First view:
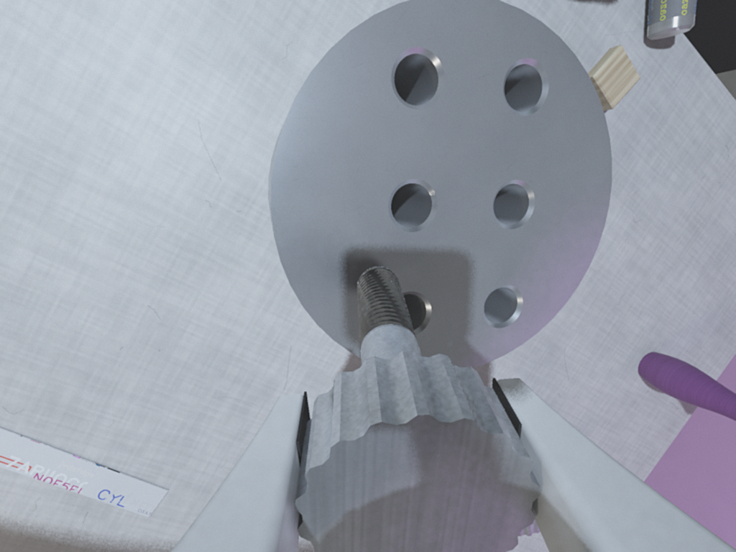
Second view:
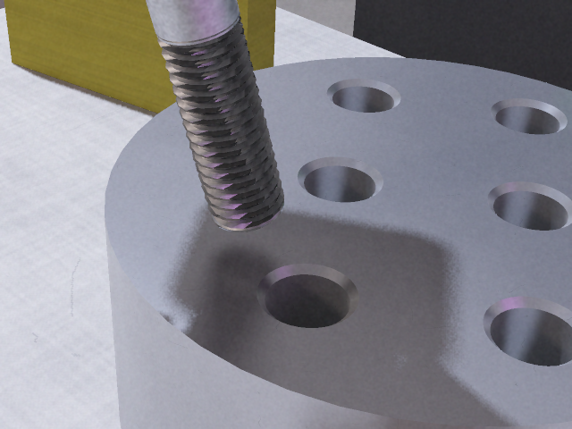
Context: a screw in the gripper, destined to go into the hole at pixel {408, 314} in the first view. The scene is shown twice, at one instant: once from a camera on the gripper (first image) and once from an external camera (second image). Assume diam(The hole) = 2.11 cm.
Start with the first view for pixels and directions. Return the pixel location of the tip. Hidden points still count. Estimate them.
[378, 285]
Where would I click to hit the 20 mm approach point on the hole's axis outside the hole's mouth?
[424, 329]
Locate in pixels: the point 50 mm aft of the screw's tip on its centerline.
[388, 342]
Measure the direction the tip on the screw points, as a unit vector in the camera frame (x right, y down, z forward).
[-0.05, -0.37, 0.93]
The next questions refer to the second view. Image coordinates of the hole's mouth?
[307, 294]
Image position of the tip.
[248, 209]
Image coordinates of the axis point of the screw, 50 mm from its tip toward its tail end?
[202, 39]
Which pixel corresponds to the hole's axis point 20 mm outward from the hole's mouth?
[312, 227]
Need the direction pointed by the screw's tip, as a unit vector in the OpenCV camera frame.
[0.19, 0.77, 0.62]
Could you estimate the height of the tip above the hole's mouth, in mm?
9 mm
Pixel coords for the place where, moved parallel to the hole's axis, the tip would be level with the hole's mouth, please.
[247, 237]
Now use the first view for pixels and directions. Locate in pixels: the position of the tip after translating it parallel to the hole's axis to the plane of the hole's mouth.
[372, 280]
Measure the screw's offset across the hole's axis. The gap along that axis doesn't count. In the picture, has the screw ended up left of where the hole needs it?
Yes
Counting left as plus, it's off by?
19 mm
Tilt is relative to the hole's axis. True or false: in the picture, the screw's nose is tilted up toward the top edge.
True
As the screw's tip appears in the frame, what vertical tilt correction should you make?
Tip tilted down
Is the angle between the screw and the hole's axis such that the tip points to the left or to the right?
Right
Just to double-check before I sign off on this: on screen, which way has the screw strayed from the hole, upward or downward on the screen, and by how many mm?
Upward, 20 mm
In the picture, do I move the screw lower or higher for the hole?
Move it lower in the picture.
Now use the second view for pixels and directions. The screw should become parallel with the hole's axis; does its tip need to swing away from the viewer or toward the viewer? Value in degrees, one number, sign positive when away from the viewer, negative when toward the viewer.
-5
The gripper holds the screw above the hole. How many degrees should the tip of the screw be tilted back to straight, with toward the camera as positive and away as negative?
+5°
